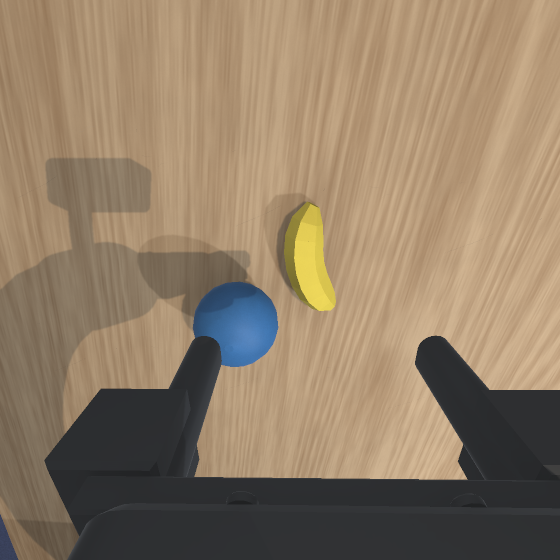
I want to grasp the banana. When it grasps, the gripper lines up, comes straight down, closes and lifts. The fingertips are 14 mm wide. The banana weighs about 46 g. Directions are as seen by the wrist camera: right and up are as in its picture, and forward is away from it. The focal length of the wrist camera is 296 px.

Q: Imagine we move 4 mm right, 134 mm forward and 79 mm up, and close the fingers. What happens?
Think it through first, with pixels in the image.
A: Open fingertips: (261, 209) and (342, 208)
Their height above the table: 11 mm
Way in: clear.
The fingers overlap it by 10 mm from their tips.
They meet a corner or a slope.
That's too steep for friction to hold.
Answer: It slips out as the fingers close.

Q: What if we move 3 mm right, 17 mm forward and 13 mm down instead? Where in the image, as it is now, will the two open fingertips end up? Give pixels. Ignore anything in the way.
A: (236, 376) and (401, 377)

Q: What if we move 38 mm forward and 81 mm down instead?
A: (237, 509) and (377, 511)

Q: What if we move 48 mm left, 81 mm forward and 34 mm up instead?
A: (168, 263) and (272, 262)
